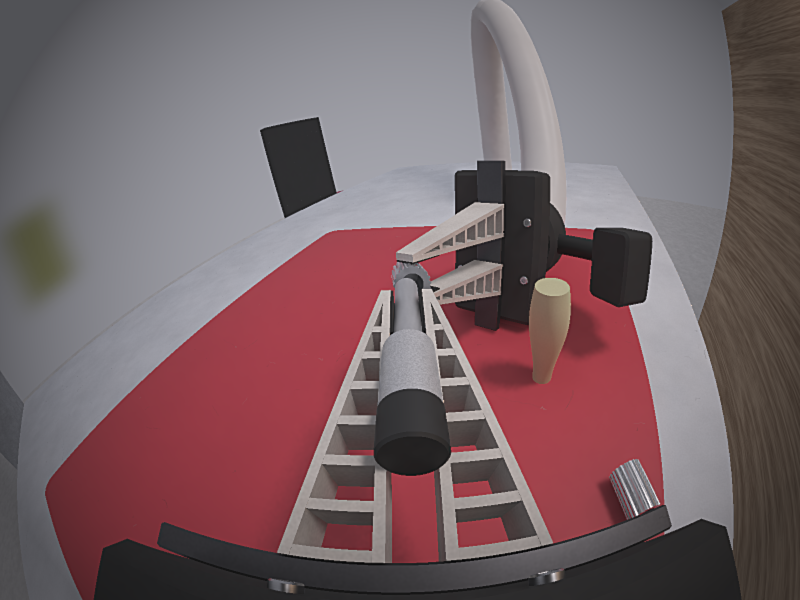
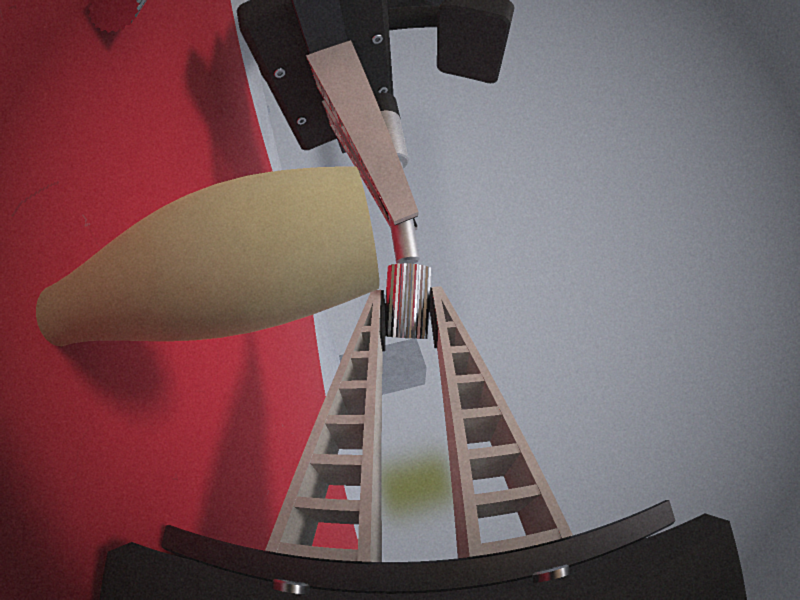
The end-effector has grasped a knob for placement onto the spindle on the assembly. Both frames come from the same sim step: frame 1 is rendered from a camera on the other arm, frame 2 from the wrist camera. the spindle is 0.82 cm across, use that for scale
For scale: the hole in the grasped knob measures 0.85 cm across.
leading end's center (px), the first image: [412, 284]
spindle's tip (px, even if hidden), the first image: [406, 287]
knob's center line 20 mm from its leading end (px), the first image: [407, 275]
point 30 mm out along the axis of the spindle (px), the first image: [404, 260]
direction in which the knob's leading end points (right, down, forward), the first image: [0.06, 0.25, -0.97]
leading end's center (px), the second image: [409, 267]
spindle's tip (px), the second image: [408, 262]
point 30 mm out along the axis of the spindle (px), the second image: [423, 352]
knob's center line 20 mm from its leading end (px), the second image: [406, 329]
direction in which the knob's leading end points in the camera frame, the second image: [0.06, -1.00, 0.08]
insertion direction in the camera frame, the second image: [-0.15, -0.98, 0.15]
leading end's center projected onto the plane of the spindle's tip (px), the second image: [408, 260]
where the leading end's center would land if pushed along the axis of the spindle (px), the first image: [412, 287]

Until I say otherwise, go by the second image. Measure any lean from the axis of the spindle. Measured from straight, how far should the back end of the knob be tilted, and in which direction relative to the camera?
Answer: 4°, toward the camera

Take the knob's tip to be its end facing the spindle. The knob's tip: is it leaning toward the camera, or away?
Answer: toward

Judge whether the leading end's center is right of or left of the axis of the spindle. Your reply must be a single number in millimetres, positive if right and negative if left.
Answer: 0.1

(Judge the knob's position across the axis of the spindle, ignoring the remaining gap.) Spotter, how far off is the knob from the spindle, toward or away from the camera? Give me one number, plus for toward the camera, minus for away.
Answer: +2.4 mm

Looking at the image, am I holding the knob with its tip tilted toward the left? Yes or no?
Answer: No
